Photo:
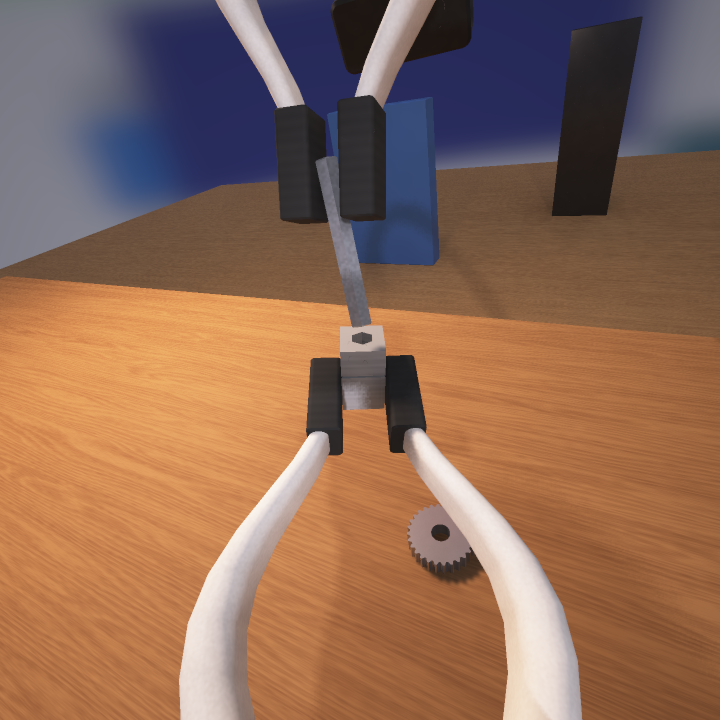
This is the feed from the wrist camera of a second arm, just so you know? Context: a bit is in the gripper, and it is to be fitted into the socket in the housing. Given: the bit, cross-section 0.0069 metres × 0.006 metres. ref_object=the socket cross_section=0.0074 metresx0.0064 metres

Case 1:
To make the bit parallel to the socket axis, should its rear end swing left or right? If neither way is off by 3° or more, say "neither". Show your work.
Leading end at [361, 325]
30 mm back along its center line: [340, 223]
If it were straight, that would be at [360, 225]
The difference has a component of 21.6 px left
At about 3.67 px/mm, that's 21.6 / 3.67 = 5.9 mm
Its rear end leans asin(5.9 / 30) = 11° that way, so its leading end points right
So: right

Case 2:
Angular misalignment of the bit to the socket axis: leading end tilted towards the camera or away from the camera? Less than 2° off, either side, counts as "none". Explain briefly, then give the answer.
If it were straight, the bit would be seen about 59° from end-on
It's seen about 81° from end-on
Its rear end leans 81 - 59 = 22° away from the camera, so its leading end points towards the camera
So: towards

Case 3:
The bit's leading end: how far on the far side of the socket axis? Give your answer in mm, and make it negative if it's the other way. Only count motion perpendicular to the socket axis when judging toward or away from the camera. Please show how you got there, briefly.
Leading end at [361, 325], socket at [362, 338]
Gap along the axis ≈ 5.6 mm
Pushed straight in, it lands at [362, 340]
Its miss has a component of 2.7 px towards the camera
Scale that way ≈ 1.74 px/mm
Offset = 2.7 / 1.74 = 1.6 mm
So: -1.6
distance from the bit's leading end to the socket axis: 1.5 mm
